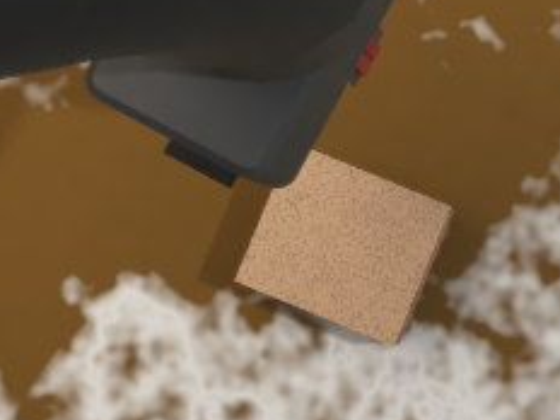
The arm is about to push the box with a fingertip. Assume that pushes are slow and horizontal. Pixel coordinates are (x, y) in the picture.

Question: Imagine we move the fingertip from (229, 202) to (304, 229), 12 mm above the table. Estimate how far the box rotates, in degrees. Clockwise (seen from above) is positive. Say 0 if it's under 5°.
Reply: 0
